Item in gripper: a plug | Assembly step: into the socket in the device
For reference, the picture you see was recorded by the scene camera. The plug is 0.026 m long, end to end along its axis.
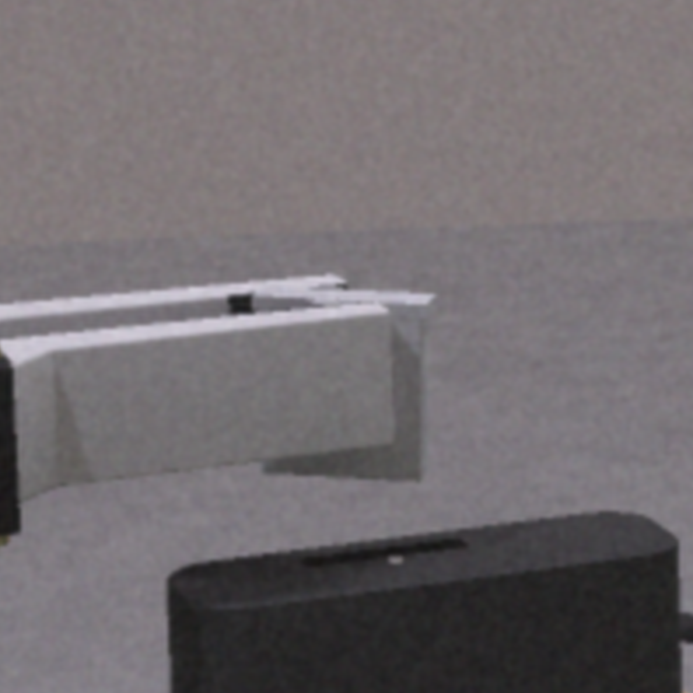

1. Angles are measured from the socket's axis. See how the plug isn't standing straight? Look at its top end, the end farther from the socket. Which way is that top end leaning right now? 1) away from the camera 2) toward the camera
2

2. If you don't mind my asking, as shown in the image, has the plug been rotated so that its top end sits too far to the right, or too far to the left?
Its top end sits 2° too far to the right.

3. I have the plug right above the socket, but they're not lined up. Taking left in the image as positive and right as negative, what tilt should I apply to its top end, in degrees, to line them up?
2°

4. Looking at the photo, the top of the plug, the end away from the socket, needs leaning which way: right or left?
left

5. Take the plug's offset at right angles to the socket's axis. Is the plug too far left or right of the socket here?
left
